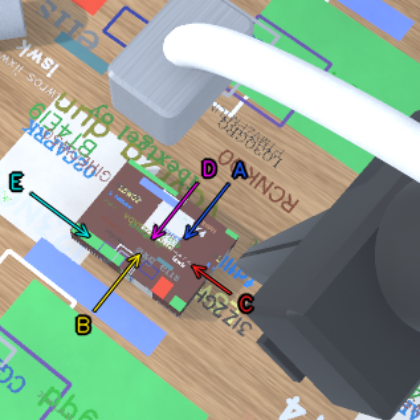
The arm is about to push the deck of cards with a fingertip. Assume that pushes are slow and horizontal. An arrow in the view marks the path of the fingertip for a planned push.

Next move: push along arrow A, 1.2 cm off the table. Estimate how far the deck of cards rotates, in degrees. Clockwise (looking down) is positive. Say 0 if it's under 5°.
21
